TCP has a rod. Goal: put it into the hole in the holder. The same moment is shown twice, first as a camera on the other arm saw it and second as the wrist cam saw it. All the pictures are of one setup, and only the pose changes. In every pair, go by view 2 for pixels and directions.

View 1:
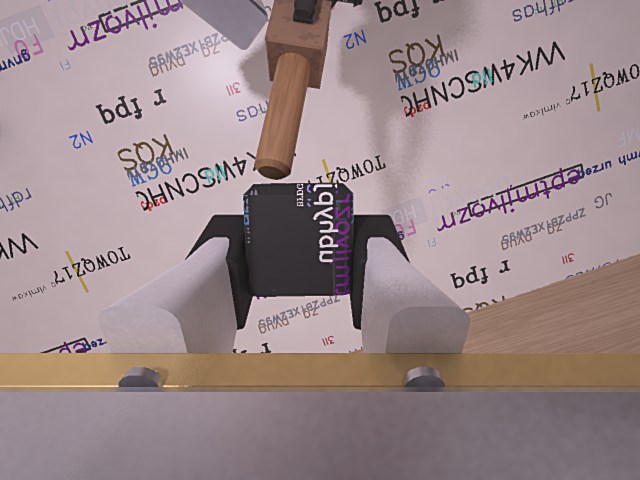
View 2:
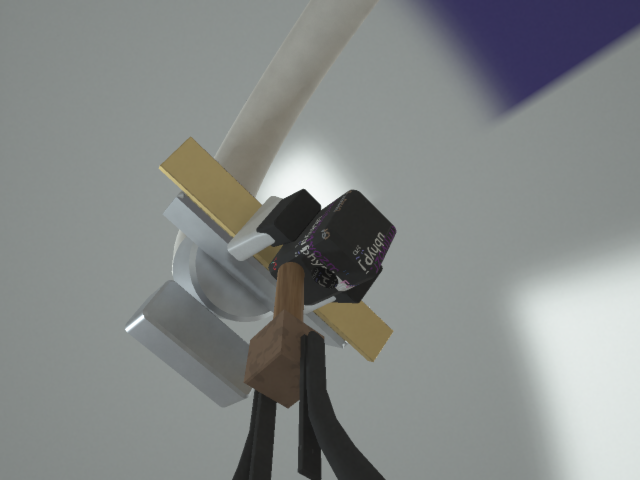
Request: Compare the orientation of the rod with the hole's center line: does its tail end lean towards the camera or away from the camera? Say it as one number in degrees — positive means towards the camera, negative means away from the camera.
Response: 23
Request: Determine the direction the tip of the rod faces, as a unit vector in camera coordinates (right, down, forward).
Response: [0.00, -0.51, 0.86]

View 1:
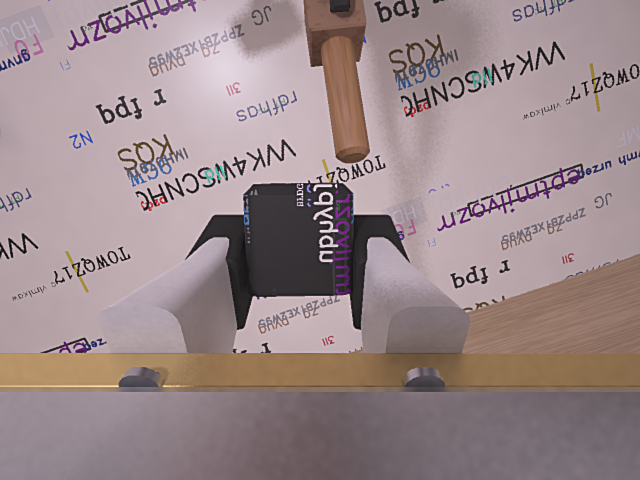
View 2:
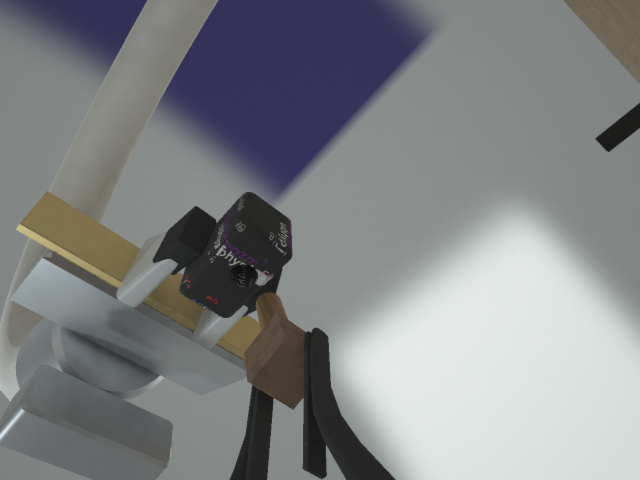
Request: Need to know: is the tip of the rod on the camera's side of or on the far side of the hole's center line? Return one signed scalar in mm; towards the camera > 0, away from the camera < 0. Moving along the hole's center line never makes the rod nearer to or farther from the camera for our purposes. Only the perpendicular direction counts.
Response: -7
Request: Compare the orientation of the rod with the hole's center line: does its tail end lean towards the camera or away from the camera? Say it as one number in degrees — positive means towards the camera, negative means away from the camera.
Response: 20
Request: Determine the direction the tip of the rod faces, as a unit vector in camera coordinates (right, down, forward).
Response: [-0.19, -0.23, 0.95]

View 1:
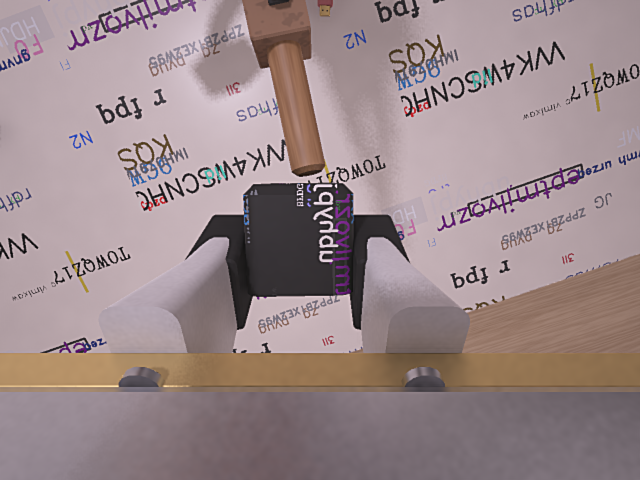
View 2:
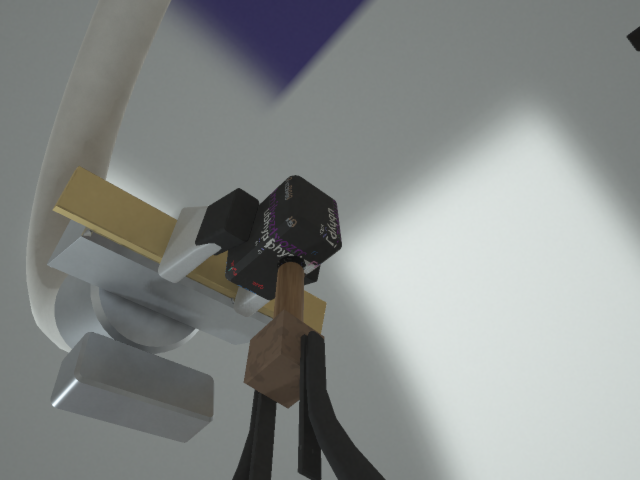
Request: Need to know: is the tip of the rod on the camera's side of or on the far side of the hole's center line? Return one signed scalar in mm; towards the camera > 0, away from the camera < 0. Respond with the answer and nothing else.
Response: 0
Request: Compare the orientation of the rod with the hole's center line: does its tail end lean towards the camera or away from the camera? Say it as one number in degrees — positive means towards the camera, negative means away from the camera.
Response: 14
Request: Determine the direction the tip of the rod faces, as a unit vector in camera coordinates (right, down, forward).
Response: [0.00, -0.51, 0.86]

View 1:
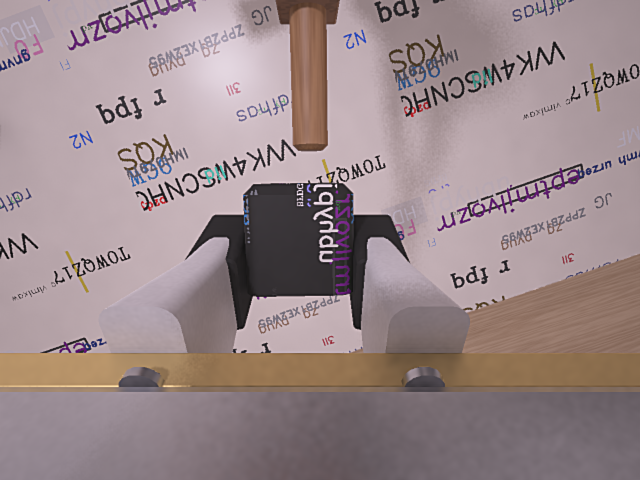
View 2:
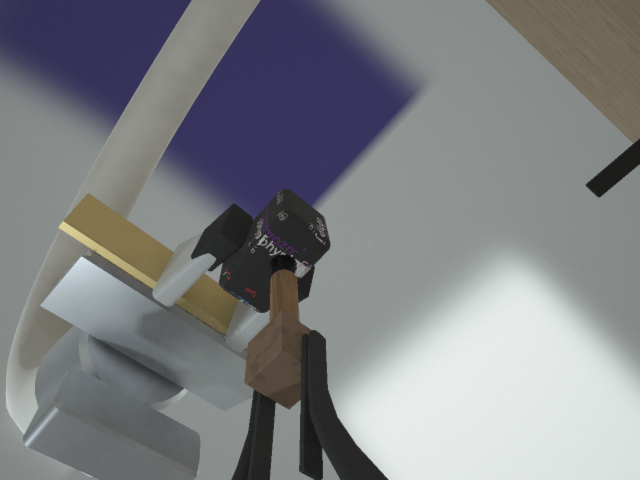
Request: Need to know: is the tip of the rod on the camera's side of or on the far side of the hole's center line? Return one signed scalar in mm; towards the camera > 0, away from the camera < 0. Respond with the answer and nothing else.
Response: 0
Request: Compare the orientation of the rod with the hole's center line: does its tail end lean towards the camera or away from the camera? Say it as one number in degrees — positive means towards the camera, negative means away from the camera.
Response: 0
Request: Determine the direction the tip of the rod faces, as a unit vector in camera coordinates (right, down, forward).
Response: [-0.06, -0.44, 0.90]

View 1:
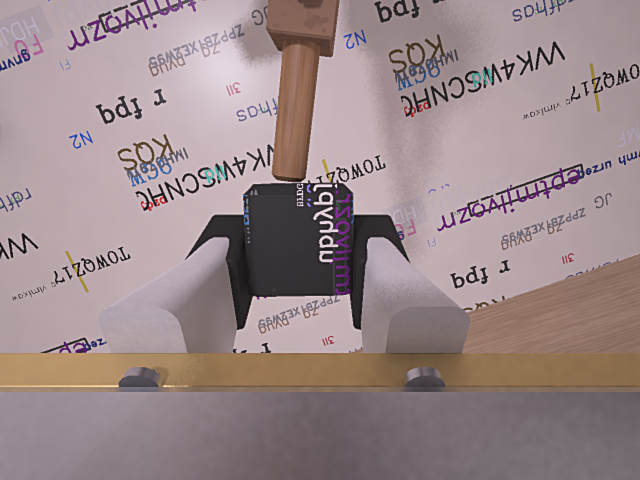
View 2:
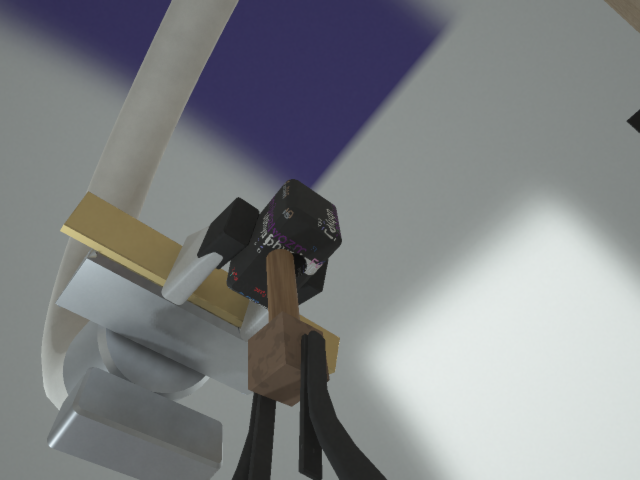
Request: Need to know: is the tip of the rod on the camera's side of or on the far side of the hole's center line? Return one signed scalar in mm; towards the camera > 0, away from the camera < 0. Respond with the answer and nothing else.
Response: 4
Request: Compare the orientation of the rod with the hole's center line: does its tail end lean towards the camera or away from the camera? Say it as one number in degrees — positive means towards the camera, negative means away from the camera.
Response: -8
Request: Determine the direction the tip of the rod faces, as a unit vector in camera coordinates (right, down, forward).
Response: [-0.10, -0.64, 0.77]

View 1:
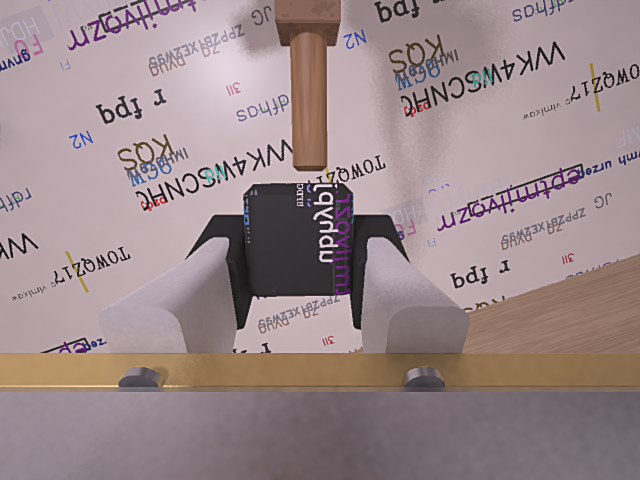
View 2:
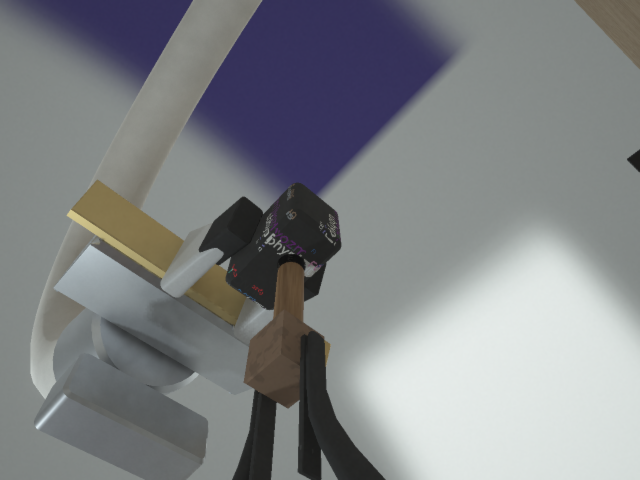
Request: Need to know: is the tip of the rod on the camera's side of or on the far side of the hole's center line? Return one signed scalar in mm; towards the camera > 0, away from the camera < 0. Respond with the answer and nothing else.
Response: 0
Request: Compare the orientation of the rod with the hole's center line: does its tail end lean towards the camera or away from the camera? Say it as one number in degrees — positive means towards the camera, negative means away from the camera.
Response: 0
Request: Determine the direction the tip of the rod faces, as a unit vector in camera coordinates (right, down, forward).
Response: [0.00, -0.51, 0.86]
